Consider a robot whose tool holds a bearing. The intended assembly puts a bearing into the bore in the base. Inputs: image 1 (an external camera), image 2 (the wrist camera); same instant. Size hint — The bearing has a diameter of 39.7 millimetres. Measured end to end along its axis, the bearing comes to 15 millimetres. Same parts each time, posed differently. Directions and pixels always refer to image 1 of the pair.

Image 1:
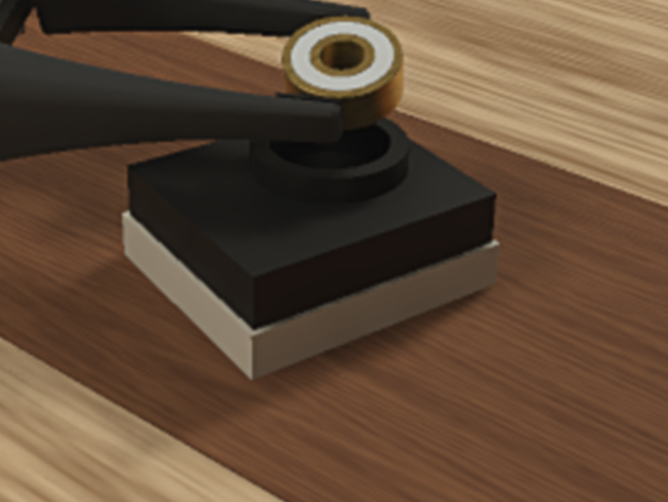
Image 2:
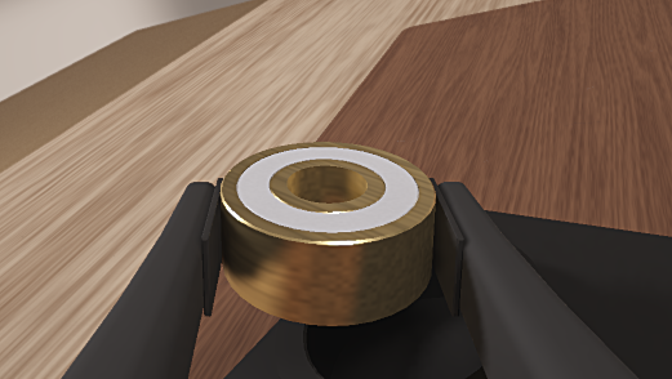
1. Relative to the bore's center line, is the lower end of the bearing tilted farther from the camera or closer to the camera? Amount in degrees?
19 deg farther
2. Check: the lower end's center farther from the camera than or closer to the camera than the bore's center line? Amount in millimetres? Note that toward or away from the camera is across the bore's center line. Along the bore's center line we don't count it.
10.1 mm farther
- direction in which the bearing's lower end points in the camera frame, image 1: [0.00, 0.72, 0.70]

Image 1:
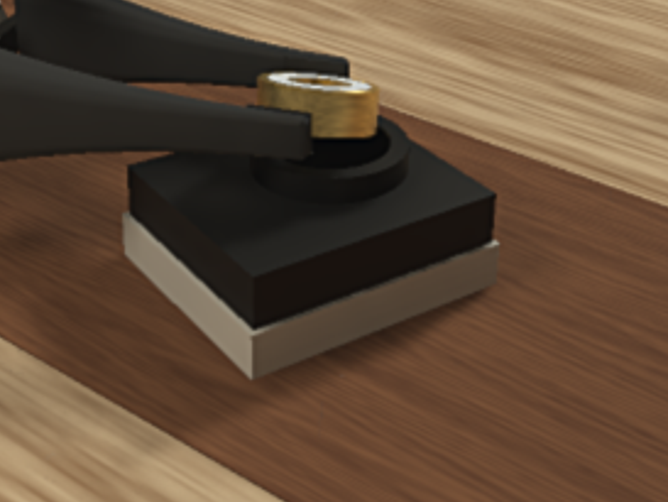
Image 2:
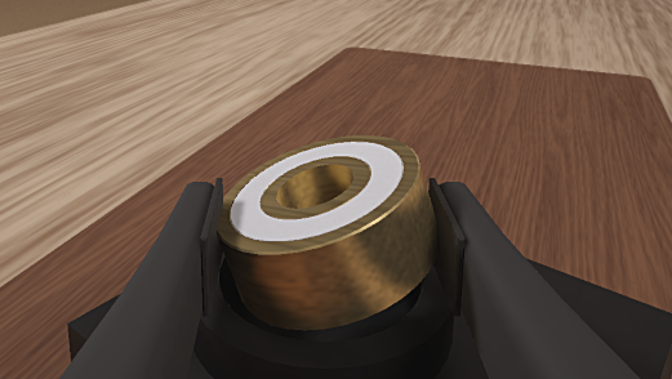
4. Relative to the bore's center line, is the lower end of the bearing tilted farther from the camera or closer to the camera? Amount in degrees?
17 deg closer
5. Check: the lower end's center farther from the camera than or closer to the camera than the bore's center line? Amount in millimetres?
1.9 mm closer
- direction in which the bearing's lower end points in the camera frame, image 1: [-0.11, 0.98, 0.14]

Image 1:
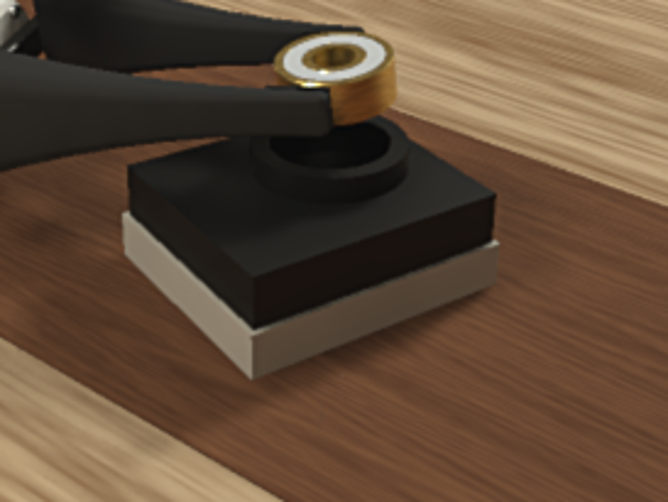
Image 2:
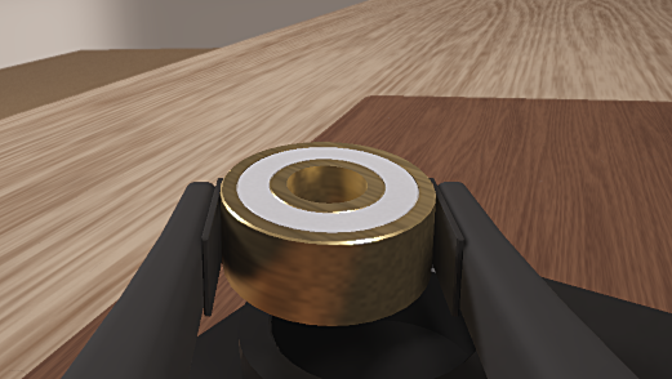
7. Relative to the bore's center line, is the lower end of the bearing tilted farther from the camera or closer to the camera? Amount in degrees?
3 deg farther
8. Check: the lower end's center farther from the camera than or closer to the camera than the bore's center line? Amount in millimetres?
8.1 mm farther
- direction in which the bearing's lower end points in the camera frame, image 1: [0.06, 0.87, 0.48]

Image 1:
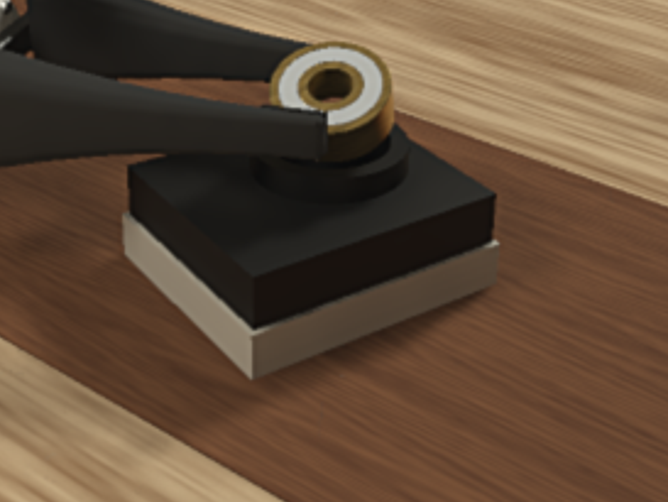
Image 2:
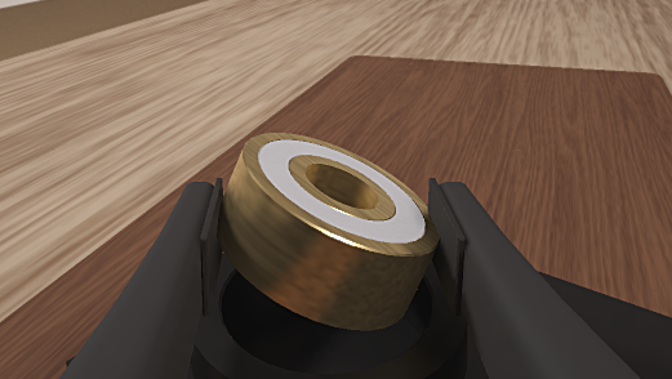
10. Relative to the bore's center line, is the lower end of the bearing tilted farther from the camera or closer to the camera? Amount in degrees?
24 deg farther
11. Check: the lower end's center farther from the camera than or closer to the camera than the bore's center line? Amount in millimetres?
1.9 mm farther
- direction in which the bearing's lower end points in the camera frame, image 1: [0.04, 0.65, 0.76]

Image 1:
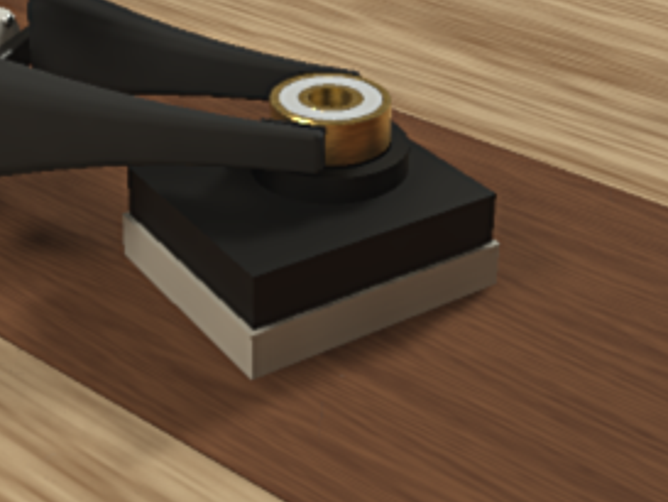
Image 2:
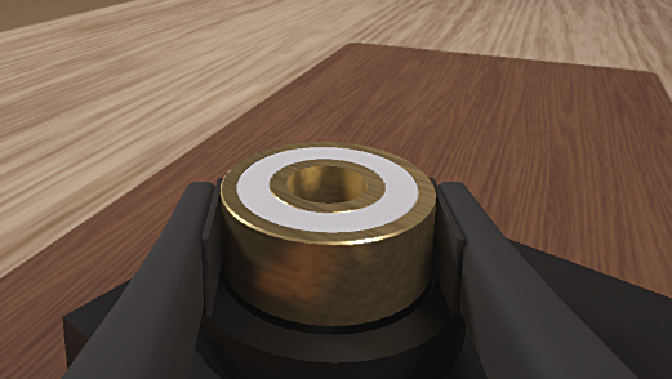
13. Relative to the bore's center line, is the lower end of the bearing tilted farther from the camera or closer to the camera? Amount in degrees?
0 deg
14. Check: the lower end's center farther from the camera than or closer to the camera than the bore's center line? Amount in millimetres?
0.0 mm
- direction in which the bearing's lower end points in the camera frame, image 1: [-0.05, 0.90, 0.43]

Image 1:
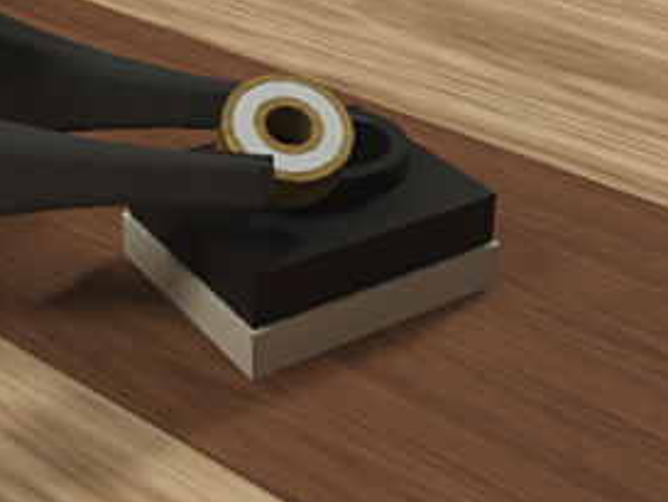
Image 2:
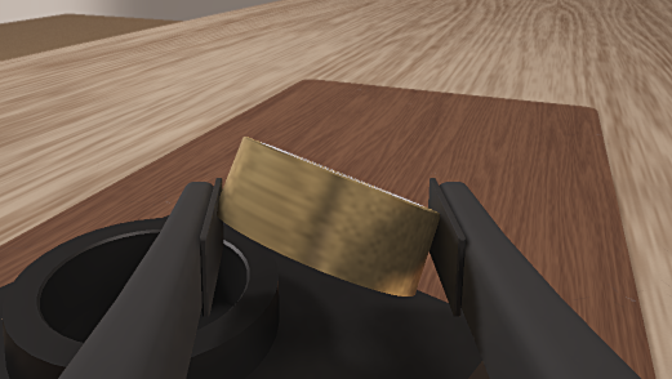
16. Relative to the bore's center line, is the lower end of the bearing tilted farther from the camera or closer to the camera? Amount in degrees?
26 deg farther
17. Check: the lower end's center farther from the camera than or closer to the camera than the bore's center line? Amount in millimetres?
29.7 mm closer
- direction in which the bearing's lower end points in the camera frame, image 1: [-0.28, 0.60, 0.75]
